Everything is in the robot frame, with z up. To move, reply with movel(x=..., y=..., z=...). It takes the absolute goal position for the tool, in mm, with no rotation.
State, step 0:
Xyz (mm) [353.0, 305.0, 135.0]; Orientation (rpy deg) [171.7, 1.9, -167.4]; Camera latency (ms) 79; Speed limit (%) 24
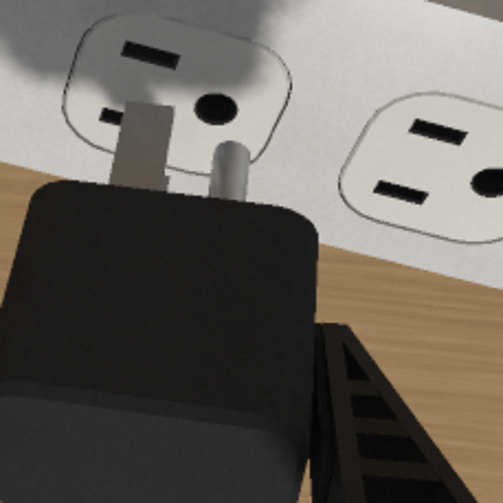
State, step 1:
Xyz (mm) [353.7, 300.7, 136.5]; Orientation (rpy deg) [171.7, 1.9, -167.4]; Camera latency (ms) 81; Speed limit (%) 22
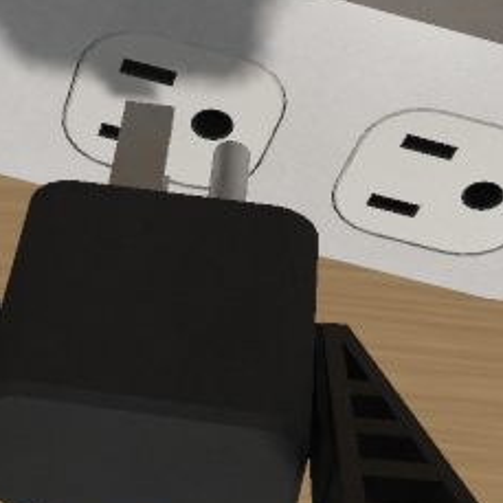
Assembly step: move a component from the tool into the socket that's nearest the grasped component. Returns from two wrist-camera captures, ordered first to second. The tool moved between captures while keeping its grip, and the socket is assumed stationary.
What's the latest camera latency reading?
81 ms

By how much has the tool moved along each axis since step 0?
[0.7, -4.3, 1.5]
